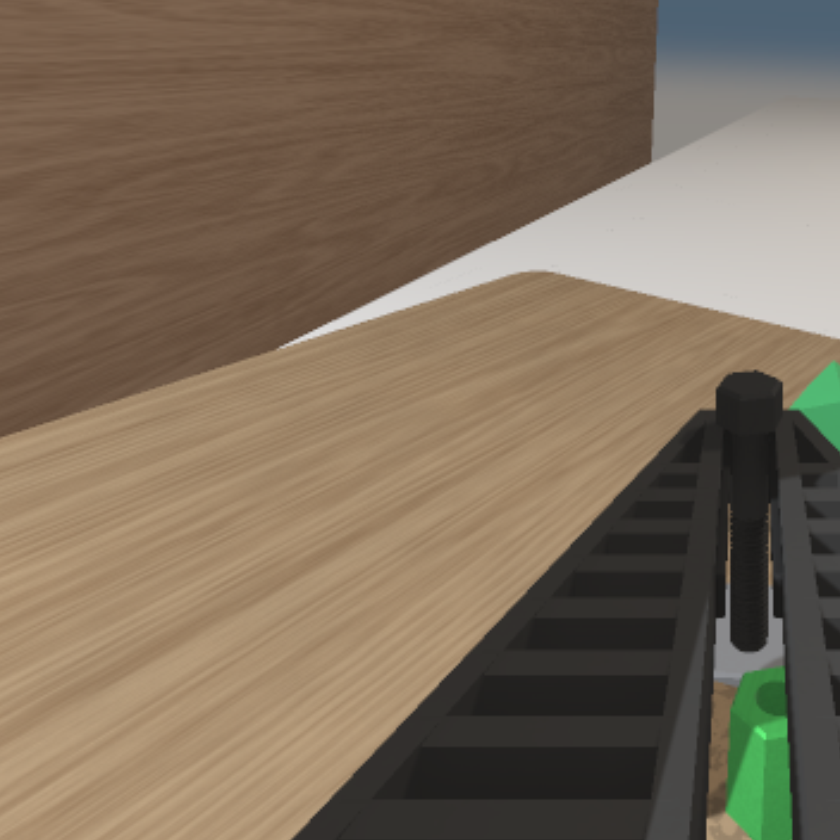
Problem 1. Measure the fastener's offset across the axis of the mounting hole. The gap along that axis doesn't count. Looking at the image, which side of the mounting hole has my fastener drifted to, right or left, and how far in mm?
Left, 3.9 mm
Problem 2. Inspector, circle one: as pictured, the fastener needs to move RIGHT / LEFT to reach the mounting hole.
Right
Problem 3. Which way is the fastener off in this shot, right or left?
It's off to the left.
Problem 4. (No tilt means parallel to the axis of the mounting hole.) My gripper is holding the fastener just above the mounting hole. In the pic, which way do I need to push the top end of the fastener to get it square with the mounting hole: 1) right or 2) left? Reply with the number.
1
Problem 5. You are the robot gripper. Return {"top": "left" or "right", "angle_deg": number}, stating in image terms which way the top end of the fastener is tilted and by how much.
{"top": "left", "angle_deg": 2}
